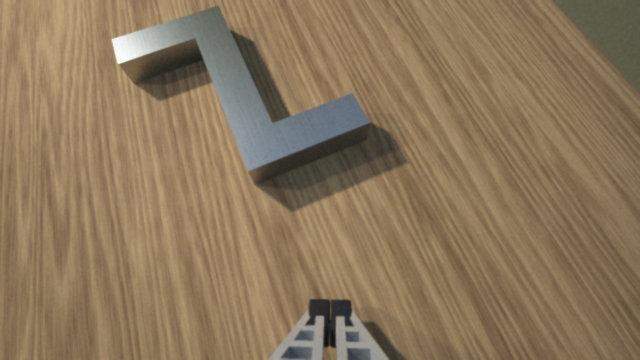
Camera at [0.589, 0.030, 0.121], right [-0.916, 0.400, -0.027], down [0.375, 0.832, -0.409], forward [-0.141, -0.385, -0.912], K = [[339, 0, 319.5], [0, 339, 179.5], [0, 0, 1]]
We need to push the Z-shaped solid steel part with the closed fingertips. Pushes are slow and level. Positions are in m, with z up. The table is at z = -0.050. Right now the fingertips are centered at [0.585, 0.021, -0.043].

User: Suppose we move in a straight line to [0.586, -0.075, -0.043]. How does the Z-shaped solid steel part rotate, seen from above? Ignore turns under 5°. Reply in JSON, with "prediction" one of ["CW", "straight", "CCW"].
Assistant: {"prediction": "straight"}
